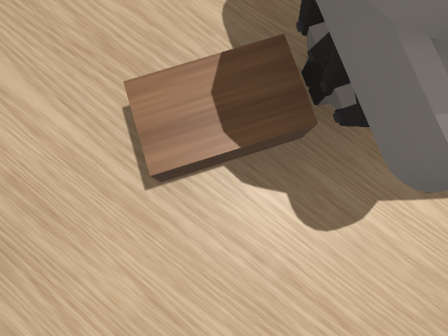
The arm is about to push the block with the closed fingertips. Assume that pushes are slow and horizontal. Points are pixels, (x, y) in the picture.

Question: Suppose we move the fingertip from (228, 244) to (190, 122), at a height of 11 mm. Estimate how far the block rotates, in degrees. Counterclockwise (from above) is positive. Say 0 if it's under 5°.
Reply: -34
